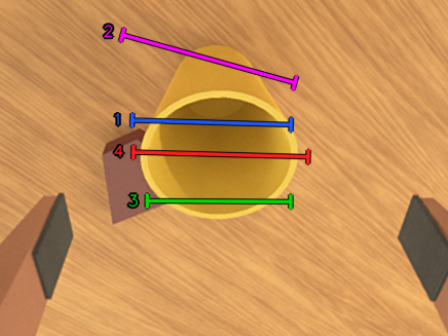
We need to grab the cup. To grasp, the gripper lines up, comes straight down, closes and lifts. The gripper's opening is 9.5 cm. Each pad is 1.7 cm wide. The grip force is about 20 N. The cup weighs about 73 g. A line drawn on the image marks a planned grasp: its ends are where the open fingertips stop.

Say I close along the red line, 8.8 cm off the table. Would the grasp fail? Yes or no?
No
